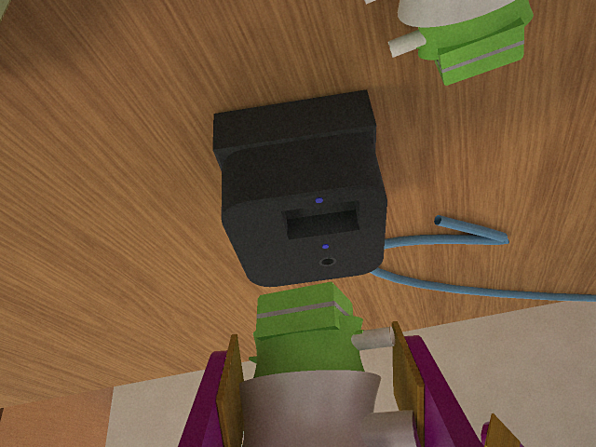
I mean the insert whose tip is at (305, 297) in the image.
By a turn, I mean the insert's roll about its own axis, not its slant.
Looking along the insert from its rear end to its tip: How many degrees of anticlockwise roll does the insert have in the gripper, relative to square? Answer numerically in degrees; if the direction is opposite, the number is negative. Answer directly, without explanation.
+21.8
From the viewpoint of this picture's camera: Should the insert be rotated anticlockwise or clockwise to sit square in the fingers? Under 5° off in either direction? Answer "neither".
Clockwise
